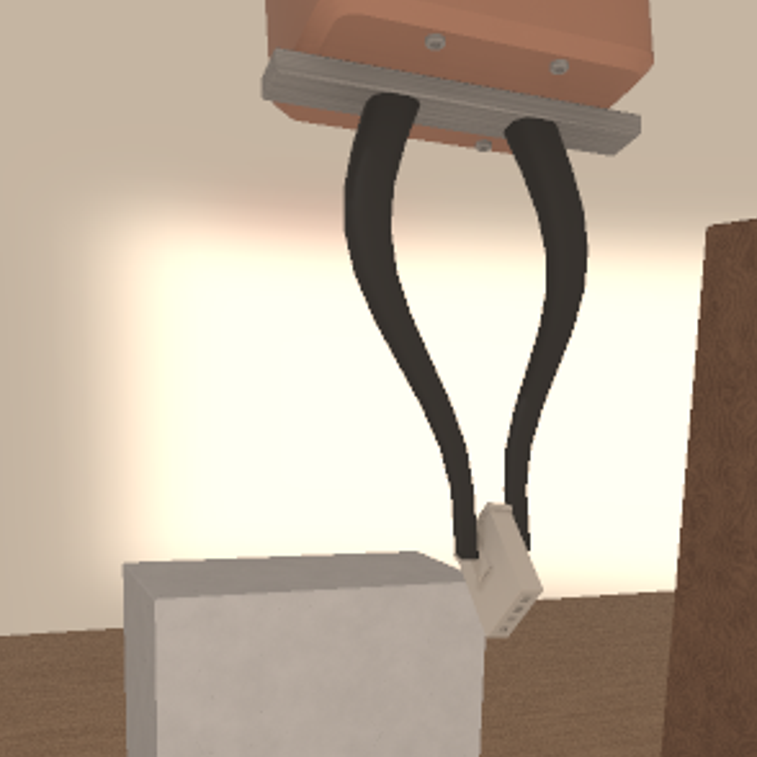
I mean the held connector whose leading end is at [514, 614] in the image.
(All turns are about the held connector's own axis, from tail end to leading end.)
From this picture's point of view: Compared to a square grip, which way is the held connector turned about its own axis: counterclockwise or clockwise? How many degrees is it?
Clockwise, 8°
